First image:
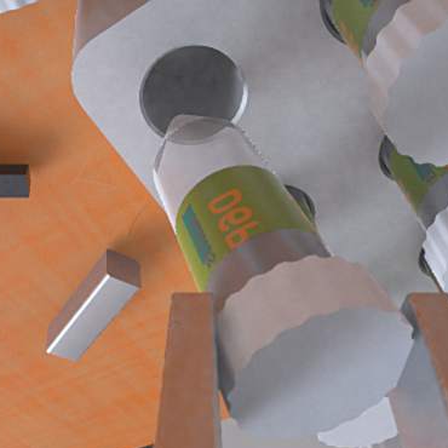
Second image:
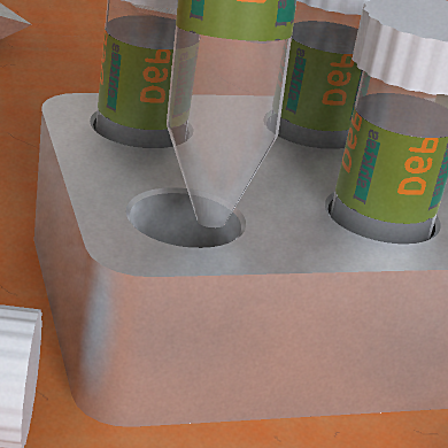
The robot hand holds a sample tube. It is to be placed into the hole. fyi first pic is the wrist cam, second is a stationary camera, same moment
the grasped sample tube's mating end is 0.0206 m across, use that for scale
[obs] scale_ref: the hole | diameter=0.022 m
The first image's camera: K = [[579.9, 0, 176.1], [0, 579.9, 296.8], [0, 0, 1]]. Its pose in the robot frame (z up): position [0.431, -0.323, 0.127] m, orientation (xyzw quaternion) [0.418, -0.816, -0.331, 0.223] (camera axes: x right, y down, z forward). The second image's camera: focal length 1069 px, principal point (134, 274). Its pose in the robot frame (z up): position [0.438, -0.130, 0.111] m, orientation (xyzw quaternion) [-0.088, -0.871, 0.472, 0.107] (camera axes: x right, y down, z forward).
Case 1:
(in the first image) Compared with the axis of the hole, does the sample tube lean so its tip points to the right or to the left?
left
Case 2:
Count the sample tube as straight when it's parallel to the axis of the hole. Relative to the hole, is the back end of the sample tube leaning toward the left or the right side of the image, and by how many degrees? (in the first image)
Toward the right side, 10 degrees
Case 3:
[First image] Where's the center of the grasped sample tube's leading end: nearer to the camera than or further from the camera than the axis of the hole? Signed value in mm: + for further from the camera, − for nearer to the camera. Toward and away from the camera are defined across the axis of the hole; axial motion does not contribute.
5
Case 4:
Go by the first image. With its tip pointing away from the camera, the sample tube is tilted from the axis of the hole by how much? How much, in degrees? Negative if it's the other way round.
2
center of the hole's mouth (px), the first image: (193, 97)
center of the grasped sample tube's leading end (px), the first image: (181, 125)
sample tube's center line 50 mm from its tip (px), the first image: (258, 264)
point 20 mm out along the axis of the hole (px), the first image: (205, 148)
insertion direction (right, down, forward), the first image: [-0.09, -0.73, 0.68]
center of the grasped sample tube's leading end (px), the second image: (211, 223)
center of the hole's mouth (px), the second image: (186, 216)
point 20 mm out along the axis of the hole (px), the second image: (200, 122)
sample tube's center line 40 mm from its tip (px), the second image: (235, 10)
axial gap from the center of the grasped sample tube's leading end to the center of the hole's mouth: 2 mm
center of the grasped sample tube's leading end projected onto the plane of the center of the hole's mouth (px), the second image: (210, 230)
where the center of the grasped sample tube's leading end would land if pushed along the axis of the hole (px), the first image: (180, 122)
